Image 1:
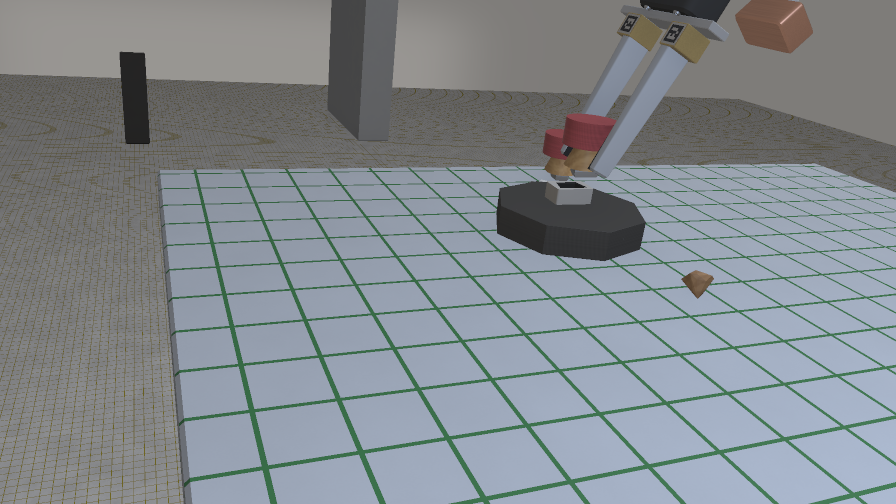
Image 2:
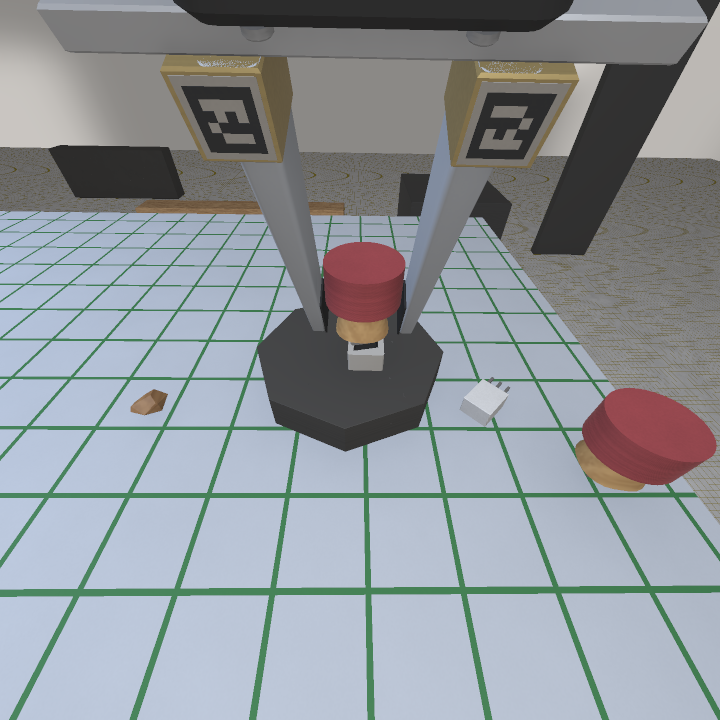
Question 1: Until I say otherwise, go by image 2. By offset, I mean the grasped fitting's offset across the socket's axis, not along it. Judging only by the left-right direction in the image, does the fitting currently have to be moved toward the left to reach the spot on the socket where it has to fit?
No
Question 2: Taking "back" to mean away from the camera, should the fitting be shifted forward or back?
back
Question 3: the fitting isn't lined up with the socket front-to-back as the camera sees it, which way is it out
forward, toward the camera
